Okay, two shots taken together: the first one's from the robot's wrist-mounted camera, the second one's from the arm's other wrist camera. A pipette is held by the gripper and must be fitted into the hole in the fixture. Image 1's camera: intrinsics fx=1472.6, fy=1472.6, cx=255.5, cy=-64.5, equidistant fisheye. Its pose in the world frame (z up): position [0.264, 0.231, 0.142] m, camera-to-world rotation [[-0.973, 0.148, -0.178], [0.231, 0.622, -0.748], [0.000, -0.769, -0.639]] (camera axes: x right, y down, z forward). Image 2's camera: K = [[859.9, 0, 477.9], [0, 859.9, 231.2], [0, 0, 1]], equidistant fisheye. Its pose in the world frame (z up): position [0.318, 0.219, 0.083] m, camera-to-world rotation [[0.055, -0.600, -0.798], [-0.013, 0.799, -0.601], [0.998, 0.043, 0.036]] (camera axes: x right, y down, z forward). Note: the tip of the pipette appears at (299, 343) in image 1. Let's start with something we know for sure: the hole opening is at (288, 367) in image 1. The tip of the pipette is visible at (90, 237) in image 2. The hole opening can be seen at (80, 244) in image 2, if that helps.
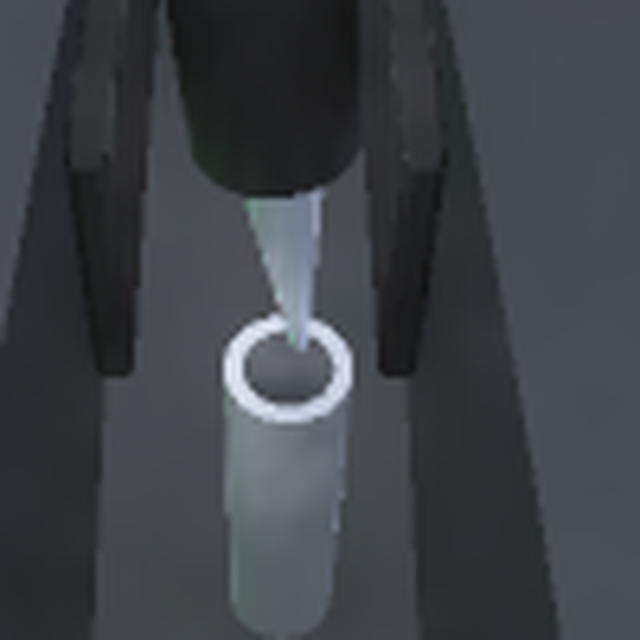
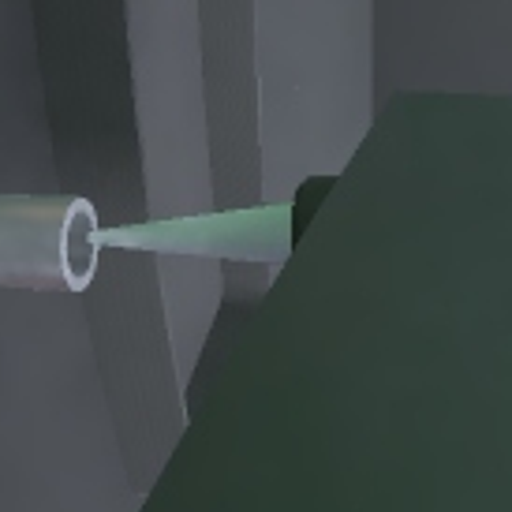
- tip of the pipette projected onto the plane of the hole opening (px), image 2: (88, 237)
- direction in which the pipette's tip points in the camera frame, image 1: [0.08, 0.77, 0.64]

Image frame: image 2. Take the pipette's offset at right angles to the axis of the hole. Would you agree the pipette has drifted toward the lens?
No

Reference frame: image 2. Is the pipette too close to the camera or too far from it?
Too far
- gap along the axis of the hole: 0 mm

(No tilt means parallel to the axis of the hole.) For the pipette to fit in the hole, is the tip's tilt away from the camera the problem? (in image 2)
Yes

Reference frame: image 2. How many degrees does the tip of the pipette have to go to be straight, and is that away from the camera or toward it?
3°, toward the camera
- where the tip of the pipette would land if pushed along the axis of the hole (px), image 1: (299, 345)
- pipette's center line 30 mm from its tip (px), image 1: (271, 83)
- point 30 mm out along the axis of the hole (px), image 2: (352, 258)

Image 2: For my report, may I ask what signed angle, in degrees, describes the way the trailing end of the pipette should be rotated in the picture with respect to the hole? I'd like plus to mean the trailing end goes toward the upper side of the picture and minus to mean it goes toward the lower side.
-3°

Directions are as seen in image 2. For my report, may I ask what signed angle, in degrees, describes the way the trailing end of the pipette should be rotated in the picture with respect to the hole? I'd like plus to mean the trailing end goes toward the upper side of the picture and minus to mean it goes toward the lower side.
-3°
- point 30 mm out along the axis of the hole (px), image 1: (296, 107)
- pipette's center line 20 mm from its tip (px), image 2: (261, 234)
